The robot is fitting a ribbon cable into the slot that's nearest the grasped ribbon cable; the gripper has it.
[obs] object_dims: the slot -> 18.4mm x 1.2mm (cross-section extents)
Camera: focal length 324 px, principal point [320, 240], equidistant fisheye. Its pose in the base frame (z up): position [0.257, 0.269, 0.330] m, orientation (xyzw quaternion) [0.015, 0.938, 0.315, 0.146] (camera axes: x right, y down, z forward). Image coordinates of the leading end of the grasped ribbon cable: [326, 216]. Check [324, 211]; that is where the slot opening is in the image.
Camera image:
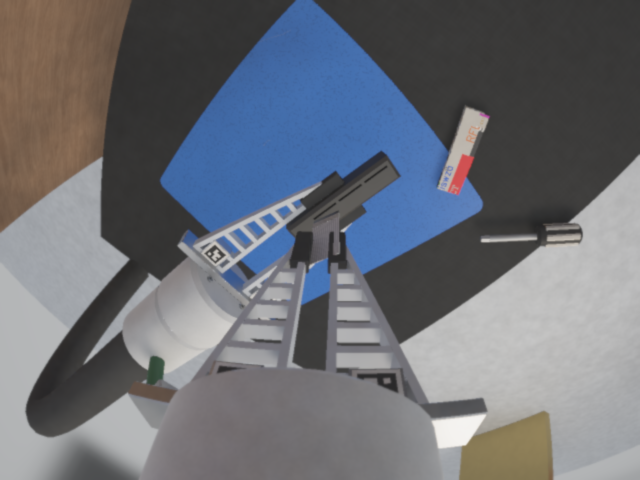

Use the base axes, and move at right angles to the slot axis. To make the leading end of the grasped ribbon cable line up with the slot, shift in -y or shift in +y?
+y
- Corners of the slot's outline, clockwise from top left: [313, 218], [335, 202], [336, 203], [314, 219]
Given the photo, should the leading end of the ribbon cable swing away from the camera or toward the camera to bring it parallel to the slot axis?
Toward
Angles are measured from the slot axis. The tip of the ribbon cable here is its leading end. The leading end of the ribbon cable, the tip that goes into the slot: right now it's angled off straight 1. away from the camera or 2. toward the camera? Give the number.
1
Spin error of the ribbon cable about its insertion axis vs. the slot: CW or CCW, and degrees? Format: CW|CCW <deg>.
CW 10
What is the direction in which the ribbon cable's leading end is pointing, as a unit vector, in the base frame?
[0.23, 0.15, -0.96]
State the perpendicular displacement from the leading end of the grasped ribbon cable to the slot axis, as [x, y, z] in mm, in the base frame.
[-0.3, 1.7, 0.1]
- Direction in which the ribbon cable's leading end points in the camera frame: [0.05, -0.47, 0.88]
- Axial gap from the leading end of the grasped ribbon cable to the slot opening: 11.6 mm
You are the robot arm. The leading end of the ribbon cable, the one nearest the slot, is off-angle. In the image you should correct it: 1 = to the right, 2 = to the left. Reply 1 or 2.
2
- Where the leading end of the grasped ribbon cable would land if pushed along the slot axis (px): [324, 209]
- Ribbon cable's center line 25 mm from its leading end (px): [324, 234]
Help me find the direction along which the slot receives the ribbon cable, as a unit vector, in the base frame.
[0.38, 0.12, -0.92]
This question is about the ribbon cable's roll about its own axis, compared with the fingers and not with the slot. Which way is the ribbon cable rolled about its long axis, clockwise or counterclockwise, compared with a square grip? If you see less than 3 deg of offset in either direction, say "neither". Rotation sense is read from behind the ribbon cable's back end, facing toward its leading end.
Counterclockwise
